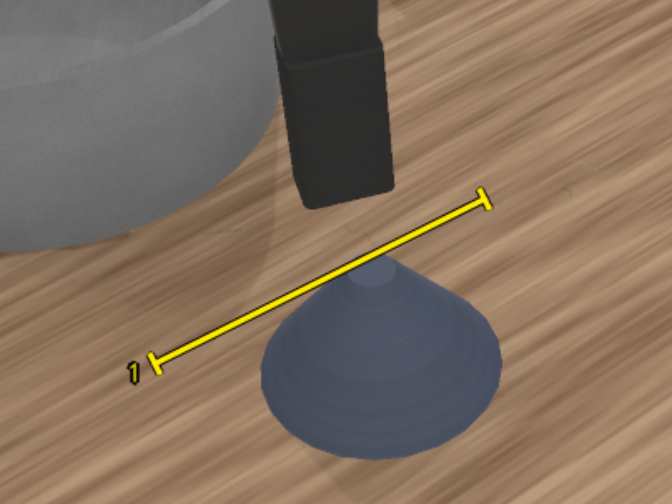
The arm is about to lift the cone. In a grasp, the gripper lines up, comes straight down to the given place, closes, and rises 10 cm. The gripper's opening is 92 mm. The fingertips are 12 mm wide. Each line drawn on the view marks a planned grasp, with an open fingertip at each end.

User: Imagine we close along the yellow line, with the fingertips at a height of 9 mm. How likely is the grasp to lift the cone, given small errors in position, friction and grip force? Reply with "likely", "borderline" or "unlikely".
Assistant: unlikely
